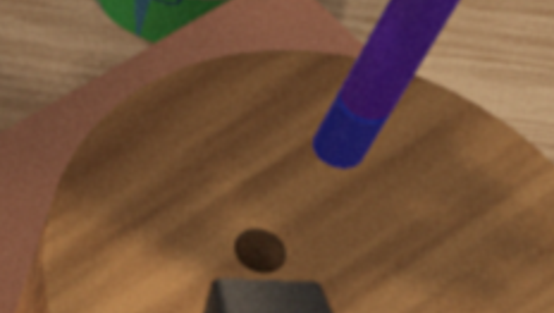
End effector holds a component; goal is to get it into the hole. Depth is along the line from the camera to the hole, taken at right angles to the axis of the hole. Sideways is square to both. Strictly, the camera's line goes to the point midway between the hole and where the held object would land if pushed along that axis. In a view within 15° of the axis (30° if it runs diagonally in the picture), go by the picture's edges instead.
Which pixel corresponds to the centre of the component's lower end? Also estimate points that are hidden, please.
(336, 150)
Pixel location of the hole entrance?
(260, 250)
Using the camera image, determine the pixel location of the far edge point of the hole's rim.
(271, 232)
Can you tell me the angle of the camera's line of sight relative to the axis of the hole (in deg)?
36.6 degrees
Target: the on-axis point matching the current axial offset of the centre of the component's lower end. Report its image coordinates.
(305, 170)
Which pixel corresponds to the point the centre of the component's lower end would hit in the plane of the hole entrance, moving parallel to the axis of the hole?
(289, 232)
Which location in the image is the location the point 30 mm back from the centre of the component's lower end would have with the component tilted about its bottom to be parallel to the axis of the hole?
(409, 25)
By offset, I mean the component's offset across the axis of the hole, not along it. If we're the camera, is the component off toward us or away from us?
away from us
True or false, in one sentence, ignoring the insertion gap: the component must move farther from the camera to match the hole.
False, it must not move farther from the camera.
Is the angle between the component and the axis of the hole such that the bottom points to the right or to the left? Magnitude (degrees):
0.0 degrees
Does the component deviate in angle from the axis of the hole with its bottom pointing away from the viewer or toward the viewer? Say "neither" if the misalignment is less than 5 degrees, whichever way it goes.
neither
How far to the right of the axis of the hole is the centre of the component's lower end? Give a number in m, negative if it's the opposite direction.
0.003
